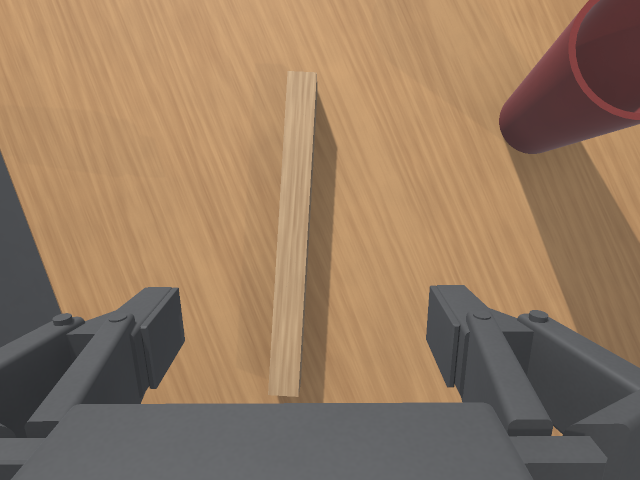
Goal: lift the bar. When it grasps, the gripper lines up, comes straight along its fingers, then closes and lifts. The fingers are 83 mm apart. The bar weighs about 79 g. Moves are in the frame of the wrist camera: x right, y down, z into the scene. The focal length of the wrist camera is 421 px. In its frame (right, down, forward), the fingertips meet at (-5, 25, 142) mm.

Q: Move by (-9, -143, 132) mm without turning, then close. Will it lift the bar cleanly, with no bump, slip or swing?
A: No

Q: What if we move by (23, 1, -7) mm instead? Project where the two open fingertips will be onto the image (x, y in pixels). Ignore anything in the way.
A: (245, 321) and (503, 319)

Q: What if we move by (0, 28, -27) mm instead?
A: (150, 433) and (452, 432)

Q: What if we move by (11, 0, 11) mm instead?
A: (222, 309) and (450, 307)

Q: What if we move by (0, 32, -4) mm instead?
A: (178, 414) and (430, 413)

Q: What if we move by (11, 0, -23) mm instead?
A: (193, 328) and (486, 327)

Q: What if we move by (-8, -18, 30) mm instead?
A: (185, 258) and (388, 257)

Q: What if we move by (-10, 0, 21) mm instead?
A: (173, 304) and (386, 303)
